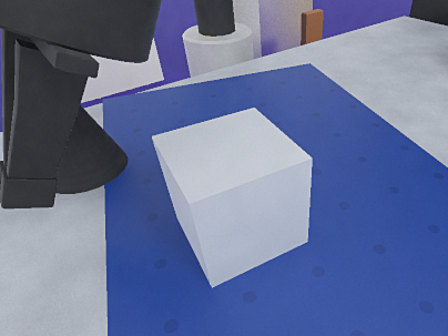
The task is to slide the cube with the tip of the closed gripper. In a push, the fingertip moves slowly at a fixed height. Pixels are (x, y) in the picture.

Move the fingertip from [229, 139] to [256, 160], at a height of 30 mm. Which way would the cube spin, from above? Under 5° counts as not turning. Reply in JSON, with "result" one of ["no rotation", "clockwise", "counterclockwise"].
{"result": "clockwise"}
